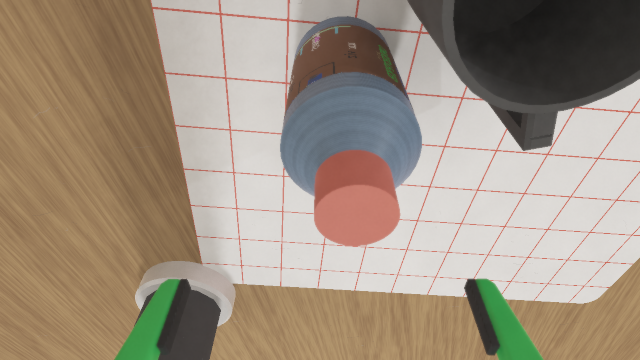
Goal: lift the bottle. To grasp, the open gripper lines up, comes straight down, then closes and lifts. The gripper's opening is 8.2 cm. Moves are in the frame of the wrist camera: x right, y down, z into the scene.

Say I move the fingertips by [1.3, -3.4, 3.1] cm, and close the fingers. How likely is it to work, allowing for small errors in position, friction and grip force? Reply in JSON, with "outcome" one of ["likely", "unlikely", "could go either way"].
{"outcome": "likely"}
